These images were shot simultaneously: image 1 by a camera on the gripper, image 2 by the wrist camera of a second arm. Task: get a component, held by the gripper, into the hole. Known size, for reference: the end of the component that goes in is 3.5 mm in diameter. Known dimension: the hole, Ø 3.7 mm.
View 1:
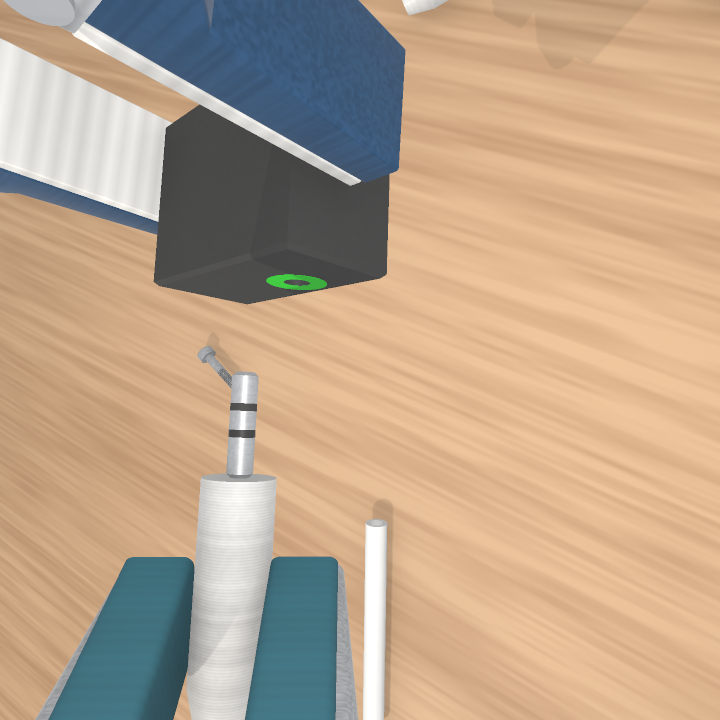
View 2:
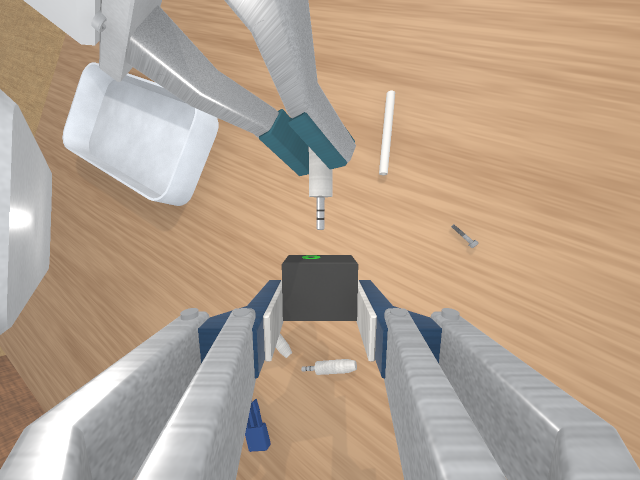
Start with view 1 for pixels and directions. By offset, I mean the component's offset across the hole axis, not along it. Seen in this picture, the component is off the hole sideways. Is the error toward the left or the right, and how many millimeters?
Toward the left, 6.3 mm

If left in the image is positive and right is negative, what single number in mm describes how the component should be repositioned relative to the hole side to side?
-6.3 mm
